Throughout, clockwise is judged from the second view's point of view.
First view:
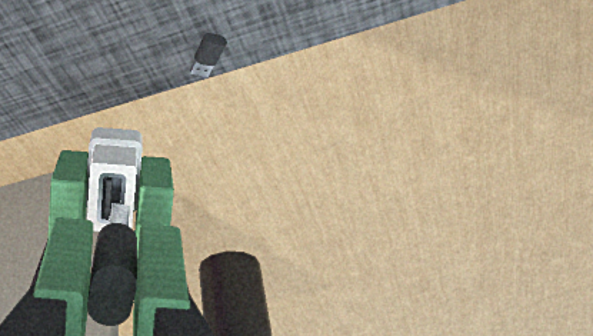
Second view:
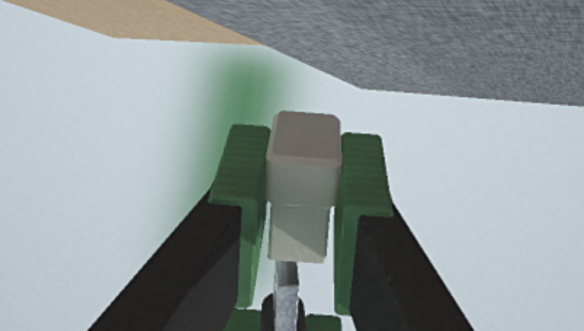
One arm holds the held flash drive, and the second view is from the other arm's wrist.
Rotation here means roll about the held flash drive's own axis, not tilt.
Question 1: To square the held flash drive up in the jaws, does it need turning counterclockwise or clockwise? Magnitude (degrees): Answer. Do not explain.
7° clockwise
